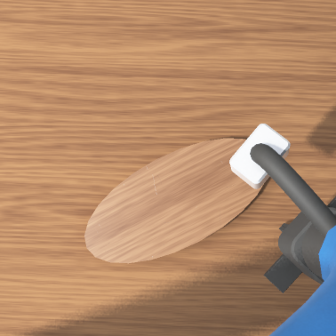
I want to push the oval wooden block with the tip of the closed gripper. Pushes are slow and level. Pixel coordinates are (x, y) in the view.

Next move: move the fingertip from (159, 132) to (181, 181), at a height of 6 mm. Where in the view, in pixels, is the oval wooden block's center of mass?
(177, 200)

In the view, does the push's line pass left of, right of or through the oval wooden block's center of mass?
Right of it

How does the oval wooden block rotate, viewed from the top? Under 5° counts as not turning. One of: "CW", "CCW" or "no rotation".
CW
